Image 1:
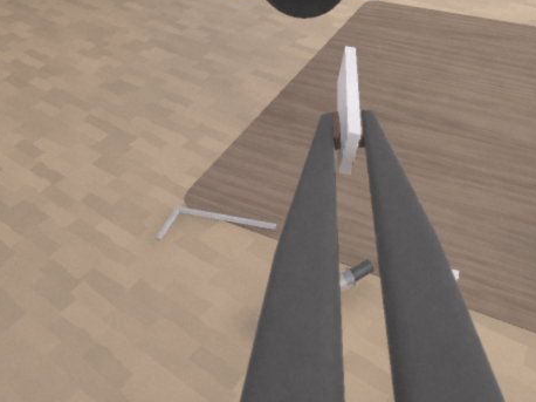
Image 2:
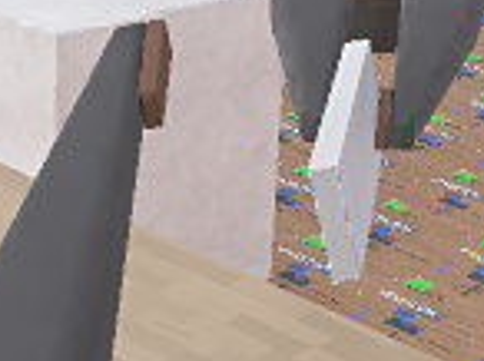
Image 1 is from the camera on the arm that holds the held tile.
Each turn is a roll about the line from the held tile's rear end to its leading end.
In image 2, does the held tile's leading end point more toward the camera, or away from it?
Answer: toward

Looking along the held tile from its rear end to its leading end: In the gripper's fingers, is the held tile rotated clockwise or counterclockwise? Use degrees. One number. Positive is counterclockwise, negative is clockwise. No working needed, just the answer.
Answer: -14.7

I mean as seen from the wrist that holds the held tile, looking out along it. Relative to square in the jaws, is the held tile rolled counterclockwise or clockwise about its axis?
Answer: clockwise

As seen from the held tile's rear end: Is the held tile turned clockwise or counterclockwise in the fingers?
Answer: clockwise

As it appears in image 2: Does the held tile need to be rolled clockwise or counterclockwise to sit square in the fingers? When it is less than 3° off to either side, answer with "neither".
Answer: clockwise
